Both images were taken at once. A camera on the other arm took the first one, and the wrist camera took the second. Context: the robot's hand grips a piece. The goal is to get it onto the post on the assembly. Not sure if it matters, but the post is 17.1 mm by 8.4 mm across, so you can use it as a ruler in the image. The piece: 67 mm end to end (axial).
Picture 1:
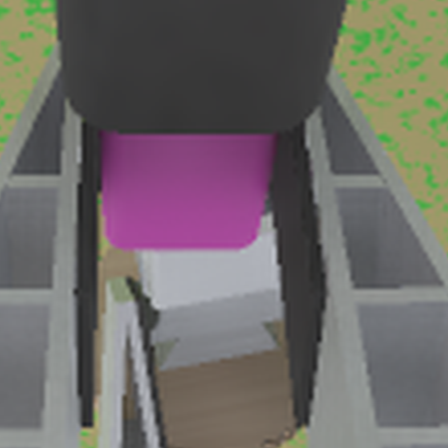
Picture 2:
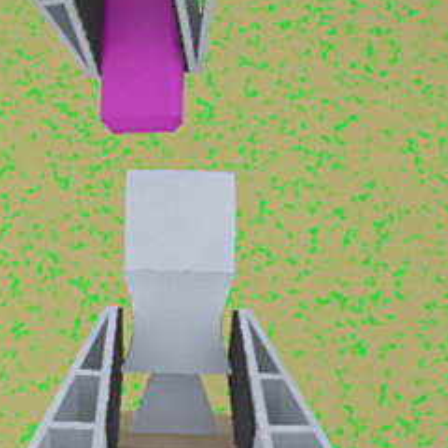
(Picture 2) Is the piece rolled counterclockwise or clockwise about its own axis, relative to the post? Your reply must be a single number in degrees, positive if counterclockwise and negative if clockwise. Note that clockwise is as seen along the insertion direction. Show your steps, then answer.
Across its leading end, its midline runs from (127, 174) to (232, 177)
Matched to the post, that would run from (129, 176) to (232, 176)
So it's rolled about 11° clockwise
Final answer: -11

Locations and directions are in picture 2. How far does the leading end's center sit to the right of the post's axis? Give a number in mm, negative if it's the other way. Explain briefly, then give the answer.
Leading end at (180, 175), post at (141, 130)
Gap along the axis ≈ 8.3 mm
Pushed straight on, it lands at (180, 138)
Its miss has a component of 39.3 px right
Scale that way ≈ 4.73 px/mm
Offset = 39.3 / 4.73 = 8.3 mm
Final answer: 8.3

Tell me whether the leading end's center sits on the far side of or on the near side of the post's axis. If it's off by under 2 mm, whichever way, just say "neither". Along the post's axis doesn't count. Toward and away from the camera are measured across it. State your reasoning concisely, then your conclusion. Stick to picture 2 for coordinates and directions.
Picture 2: leading end at (180, 175), post at (141, 130)
Picture 1: leading end at (235, 185), post at (180, 221)
Let g be the gap along the axis, d the offset away from picture 2's camera, and s the offset to the right in picture 2
s ≈ 8.3 mm
In picture 2 it looks 9.6 mm out along the axis: 0.97 g + 0.24 d - 0.01 s = 9.6
In picture 1 it looks -4.8 mm out along the axis: 0.38 g - 0.89 d - 0.25 s = -4.8
Solving: g = 8.3 mm, d = 6.6 mm
Final answer: far side
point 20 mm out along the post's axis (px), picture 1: (175, 281)
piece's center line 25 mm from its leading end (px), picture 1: (223, 258)
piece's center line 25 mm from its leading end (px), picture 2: (177, 291)
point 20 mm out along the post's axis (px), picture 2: (139, 226)
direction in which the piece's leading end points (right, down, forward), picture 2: [0.02, -1.00, -0.08]
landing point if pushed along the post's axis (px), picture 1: (240, 156)
